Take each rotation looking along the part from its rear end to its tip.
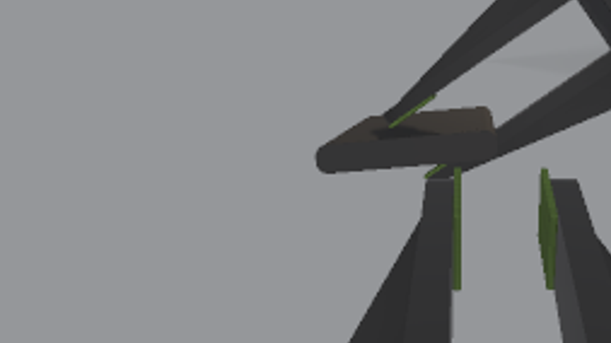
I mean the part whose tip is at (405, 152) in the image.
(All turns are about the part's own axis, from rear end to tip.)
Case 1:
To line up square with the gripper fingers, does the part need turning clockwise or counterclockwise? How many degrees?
30 degrees clockwise
